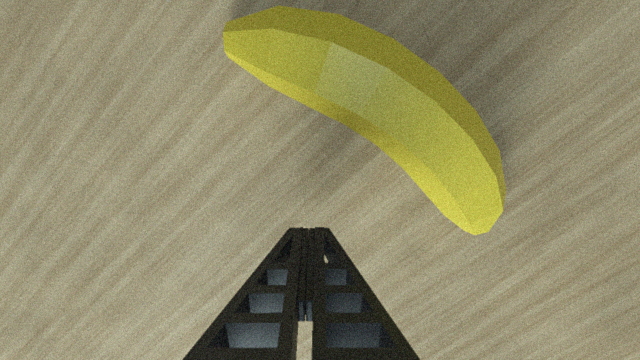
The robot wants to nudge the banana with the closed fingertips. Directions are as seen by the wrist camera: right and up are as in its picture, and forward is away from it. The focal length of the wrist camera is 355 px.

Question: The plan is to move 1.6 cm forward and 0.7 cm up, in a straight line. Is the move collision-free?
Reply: No.
